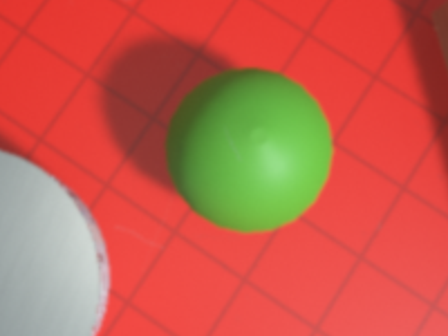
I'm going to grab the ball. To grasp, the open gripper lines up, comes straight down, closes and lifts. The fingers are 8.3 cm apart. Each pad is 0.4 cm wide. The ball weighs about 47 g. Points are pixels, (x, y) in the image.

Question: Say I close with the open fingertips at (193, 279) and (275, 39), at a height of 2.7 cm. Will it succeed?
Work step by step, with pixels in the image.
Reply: Way in: clear.
The fingers overlap it by 2.6 cm from their tips.
Width at the pads: 5.2 cm
Once gripped, the pads press on it about 10° from head-on.
Weight: about 47 g
Center of mass: (247, 149), 0.3 cm horizontally from the middle of where it's gripped
The pads can hold that.
Answer: Yes.
